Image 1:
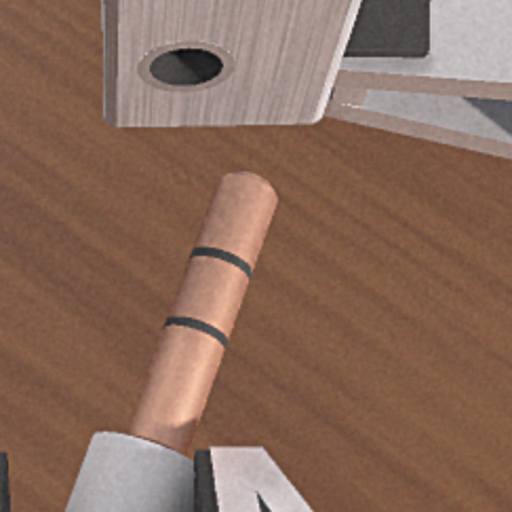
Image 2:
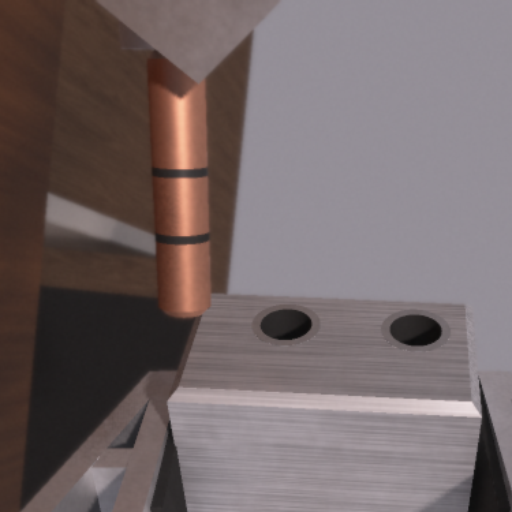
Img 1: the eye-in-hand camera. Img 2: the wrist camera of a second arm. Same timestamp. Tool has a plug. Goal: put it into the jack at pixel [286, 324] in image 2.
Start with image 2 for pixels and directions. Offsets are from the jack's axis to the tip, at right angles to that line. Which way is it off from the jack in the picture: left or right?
Left

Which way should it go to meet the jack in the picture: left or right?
Right

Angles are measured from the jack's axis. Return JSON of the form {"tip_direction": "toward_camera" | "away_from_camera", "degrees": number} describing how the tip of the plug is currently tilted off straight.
{"tip_direction": "toward_camera", "degrees": 20}

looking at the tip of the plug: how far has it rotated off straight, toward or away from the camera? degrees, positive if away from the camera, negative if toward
-20°

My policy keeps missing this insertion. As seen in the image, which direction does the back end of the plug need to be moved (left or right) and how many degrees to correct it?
Left, 4 degrees

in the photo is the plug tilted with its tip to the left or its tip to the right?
left

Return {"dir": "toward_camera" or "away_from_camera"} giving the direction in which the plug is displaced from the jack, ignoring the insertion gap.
{"dir": "toward_camera"}

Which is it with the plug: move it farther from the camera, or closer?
Move it farther from the camera, 4.3 mm.
